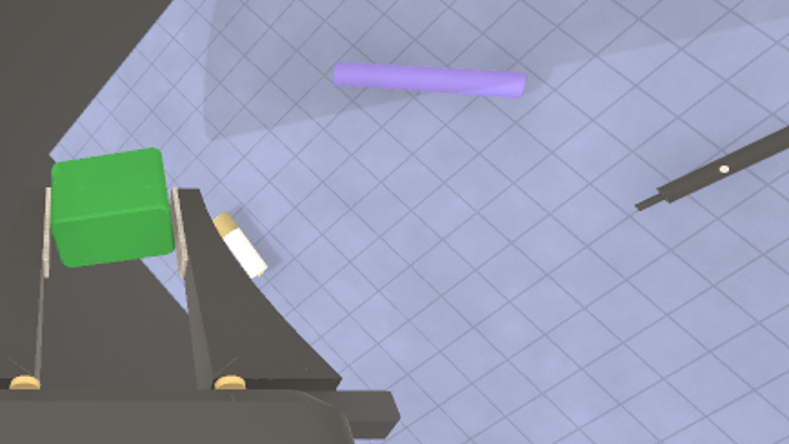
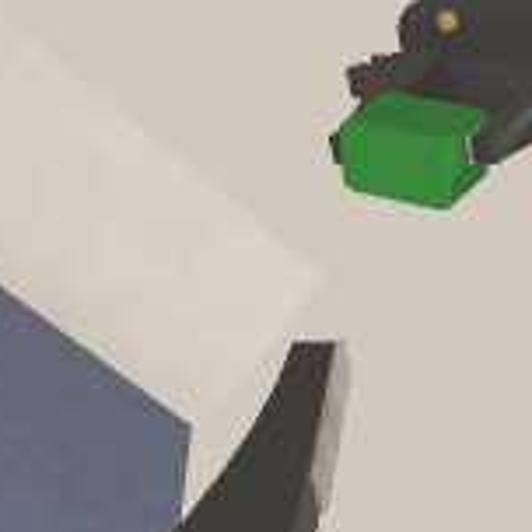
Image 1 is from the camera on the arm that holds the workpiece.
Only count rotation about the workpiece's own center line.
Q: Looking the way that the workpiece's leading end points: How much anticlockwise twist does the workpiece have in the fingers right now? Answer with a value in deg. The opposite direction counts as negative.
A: 12
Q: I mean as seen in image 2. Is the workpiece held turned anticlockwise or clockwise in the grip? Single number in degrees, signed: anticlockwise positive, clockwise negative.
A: -12
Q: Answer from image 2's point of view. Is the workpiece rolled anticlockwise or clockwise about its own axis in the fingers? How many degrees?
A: Clockwise, 12°
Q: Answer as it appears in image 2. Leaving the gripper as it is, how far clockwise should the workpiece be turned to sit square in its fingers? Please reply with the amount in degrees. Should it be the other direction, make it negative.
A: -12
